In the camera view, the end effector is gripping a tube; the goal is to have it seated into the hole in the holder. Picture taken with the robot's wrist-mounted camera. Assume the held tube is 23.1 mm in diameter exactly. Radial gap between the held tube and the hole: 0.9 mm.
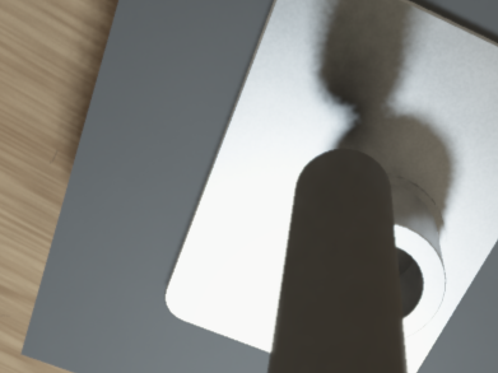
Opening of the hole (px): [375, 286]
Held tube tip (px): [342, 195]
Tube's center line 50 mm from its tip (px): [339, 302]
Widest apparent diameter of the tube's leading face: 97 px
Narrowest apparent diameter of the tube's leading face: 91 px
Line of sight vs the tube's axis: 23.2°
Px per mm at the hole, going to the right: 3.9
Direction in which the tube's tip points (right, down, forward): [0.03, -0.56, 0.83]
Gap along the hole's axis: 1.1 mm
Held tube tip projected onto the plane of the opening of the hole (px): [342, 193]
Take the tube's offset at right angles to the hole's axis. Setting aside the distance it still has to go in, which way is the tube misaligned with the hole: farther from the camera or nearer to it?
Nearer
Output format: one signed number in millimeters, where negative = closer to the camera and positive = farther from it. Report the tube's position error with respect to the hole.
-25.3
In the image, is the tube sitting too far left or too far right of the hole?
Left
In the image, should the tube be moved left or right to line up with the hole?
Right
